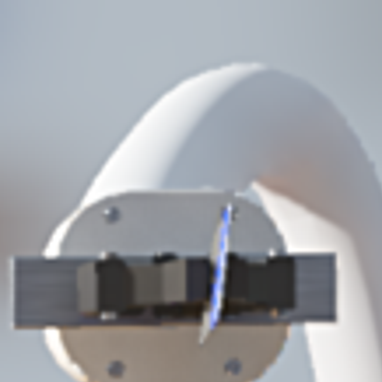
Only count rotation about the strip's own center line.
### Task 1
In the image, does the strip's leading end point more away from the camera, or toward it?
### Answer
toward

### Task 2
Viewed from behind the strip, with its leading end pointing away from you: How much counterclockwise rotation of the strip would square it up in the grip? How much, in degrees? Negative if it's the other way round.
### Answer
-10

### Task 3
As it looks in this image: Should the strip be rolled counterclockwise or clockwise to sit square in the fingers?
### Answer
counterclockwise

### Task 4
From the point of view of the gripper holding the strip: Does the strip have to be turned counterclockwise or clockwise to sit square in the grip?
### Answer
clockwise
